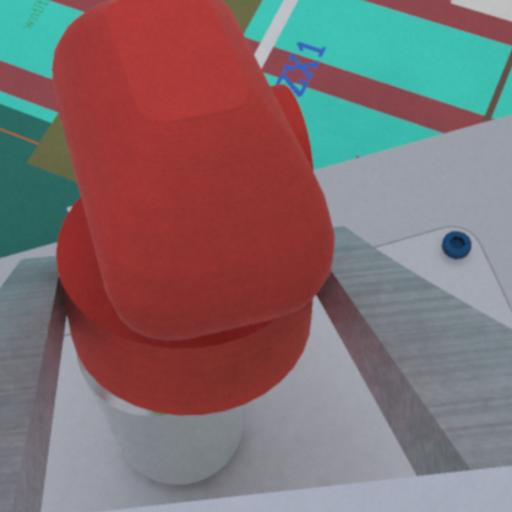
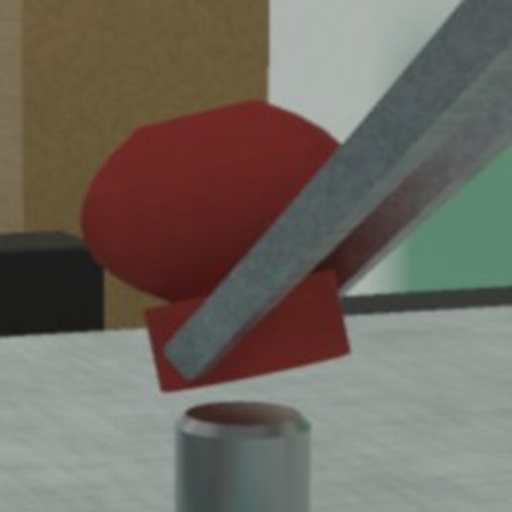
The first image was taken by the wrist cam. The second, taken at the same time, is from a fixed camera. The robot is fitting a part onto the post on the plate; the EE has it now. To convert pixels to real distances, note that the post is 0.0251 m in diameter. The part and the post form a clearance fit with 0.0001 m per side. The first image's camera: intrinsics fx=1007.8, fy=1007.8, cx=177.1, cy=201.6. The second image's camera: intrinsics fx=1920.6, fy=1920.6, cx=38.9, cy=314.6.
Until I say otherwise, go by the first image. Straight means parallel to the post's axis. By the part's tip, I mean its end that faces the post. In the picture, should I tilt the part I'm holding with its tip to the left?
No
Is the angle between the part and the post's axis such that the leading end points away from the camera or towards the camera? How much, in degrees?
towards, 14.4°
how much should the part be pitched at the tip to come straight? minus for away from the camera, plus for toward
-14.4°
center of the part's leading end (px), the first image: [190, 312]
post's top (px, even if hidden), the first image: [153, 333]
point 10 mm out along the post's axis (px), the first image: [145, 308]
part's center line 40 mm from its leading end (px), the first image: [178, 109]
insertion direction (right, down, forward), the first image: [0.09, 0.48, 0.87]
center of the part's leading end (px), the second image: [255, 373]
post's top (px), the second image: [242, 413]
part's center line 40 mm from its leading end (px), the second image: [210, 162]
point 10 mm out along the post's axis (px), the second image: [243, 359]
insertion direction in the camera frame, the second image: [0.01, 0.99, 0.16]
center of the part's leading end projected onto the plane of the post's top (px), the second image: [255, 406]
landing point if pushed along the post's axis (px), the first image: [193, 328]
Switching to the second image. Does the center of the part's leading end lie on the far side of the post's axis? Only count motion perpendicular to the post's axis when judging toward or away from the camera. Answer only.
yes
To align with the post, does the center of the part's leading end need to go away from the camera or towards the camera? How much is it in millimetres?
towards, 5.9 mm
